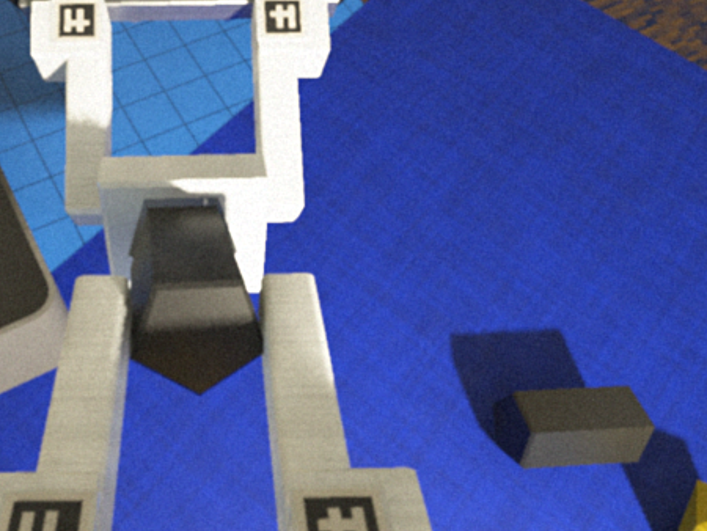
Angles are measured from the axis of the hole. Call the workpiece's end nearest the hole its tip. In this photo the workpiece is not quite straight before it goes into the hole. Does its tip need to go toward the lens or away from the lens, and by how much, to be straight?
Toward the lens, 14°
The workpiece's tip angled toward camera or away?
away
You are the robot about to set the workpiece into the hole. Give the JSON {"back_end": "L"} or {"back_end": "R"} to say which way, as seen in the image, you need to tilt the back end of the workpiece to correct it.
{"back_end": "L"}
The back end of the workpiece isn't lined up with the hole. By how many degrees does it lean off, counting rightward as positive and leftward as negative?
+4°
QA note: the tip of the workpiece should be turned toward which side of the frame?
Right
